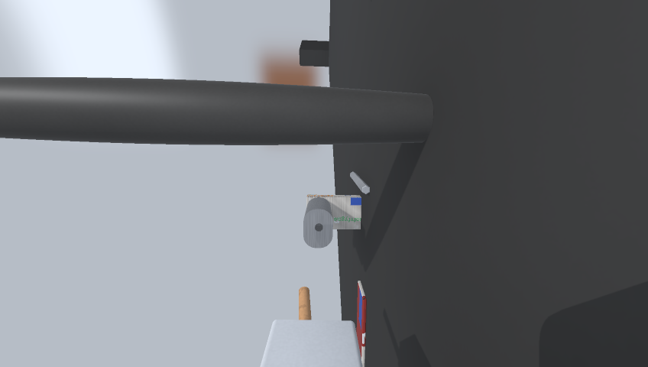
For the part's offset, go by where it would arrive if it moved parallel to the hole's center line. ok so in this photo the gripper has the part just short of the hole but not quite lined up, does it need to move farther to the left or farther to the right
farther to the right
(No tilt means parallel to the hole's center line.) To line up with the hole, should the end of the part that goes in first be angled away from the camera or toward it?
away
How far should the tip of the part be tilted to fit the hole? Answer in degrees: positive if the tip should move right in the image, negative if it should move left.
+6°
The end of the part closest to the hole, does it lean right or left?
It leans left.
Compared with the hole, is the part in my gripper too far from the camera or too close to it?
It's too far from the camera.
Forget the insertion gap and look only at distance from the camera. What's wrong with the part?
Too far from the camera.
